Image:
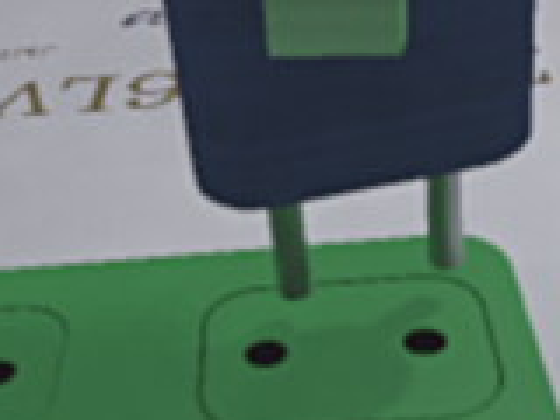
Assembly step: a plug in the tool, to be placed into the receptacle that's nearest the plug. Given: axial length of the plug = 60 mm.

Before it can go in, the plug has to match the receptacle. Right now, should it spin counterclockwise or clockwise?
clockwise

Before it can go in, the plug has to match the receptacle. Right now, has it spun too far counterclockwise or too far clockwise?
counterclockwise

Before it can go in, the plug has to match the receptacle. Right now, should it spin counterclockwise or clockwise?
clockwise

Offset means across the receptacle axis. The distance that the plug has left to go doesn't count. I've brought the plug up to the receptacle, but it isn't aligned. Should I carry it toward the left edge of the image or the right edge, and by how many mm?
The left edge, 3.6 mm

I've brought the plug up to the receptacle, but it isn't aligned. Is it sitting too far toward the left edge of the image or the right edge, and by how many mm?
The right edge, 3.6 mm

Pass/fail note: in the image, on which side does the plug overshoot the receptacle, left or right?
Right

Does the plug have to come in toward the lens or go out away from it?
in

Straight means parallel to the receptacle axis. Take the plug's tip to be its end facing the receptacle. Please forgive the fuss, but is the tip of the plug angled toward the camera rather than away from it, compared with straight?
No
